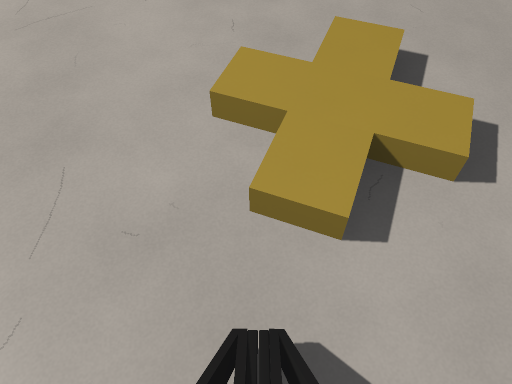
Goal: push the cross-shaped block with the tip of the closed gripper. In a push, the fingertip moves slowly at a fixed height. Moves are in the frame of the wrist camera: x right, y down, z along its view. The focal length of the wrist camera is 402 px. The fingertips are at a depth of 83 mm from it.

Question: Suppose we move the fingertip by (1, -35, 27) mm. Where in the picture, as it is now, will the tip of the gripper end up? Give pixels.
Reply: (260, 175)

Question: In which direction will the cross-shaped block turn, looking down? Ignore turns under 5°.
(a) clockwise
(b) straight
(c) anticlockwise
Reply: a
